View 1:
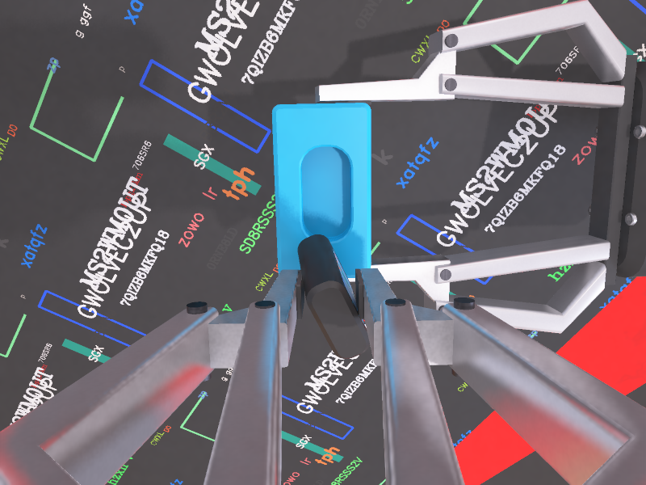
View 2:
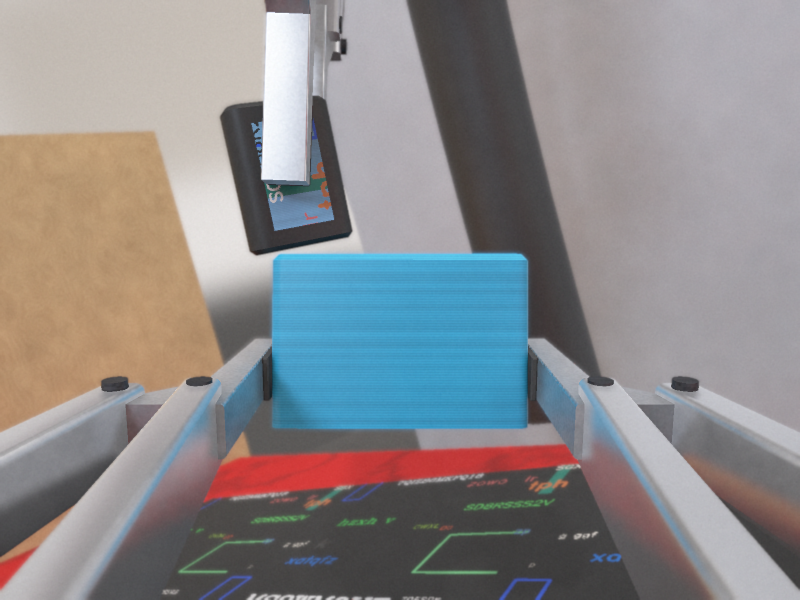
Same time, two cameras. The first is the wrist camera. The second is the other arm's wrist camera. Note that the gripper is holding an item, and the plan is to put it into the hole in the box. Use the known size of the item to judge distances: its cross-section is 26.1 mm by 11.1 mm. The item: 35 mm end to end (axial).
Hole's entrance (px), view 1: (326, 195)
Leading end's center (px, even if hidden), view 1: (324, 267)
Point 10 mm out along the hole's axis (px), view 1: (326, 199)
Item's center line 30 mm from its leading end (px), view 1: (337, 314)
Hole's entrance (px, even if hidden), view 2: (399, 257)
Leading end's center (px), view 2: (303, 246)
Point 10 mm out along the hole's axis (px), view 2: (399, 217)
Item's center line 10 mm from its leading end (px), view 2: (294, 206)
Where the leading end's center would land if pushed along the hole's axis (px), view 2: (303, 258)
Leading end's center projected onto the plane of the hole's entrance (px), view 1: (324, 265)
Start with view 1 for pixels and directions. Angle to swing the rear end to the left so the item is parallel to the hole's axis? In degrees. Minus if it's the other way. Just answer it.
7
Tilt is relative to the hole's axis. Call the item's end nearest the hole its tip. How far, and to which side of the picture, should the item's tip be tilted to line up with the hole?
7° to the right
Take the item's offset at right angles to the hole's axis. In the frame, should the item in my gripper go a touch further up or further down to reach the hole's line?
up
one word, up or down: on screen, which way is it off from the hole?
down
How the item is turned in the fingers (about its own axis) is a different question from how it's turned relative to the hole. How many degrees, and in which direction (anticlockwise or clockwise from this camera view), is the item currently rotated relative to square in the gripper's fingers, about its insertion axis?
23°, anticlockwise
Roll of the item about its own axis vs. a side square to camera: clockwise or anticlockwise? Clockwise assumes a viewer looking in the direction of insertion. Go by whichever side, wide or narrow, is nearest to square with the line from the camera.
Anticlockwise
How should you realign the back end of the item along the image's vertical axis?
Tilt it up
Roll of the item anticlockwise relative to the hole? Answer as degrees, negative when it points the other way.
24
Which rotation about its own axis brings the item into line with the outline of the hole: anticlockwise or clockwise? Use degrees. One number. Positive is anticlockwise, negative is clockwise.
-24
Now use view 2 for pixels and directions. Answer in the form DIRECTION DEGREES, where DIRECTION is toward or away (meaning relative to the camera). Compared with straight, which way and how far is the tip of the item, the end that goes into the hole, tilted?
away 6
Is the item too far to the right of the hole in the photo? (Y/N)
N
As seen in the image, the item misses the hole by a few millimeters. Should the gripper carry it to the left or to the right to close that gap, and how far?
To the right, 24 mm
